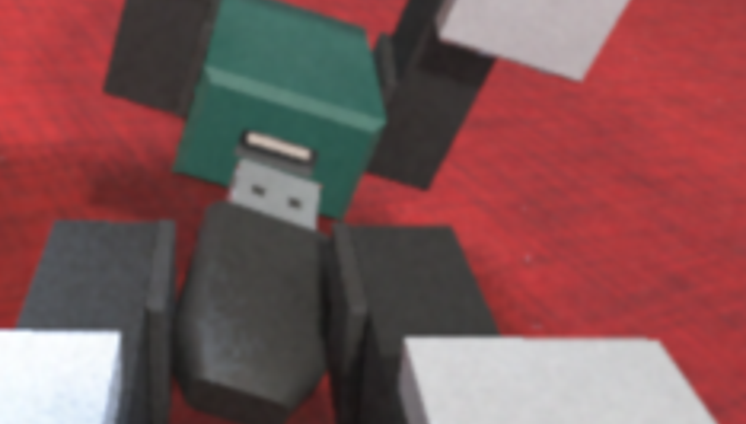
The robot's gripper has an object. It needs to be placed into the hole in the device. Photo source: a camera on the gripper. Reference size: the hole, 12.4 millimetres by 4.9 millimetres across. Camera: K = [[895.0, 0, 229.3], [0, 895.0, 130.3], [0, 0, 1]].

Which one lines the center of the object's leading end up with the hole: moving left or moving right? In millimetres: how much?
0.0 mm
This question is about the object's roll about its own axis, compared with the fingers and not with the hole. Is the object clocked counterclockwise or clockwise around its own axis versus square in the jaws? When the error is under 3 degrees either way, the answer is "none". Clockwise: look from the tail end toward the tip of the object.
Clockwise
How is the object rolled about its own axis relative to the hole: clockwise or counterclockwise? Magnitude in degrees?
Clockwise, 2 degrees
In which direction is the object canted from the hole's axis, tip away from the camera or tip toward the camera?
Toward
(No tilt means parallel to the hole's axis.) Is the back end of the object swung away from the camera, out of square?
Yes
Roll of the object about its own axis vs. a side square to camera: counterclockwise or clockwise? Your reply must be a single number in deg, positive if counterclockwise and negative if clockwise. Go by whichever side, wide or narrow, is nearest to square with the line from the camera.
-12
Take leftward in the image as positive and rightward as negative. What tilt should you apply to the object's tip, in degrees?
5°
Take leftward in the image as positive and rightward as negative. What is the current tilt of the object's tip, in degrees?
-5°
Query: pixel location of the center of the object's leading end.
(275, 181)
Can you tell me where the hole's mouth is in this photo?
(276, 153)
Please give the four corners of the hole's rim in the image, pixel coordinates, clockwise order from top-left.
(243, 128), (320, 151), (309, 178), (233, 155)
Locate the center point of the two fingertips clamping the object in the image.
(251, 284)
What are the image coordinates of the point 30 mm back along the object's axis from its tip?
(247, 346)
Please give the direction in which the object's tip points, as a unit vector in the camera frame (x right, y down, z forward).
[0.15, -0.60, 0.79]
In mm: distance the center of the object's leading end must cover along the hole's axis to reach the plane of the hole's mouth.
9.0 mm
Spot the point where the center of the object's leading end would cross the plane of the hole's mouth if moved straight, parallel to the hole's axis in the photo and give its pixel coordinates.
(276, 153)
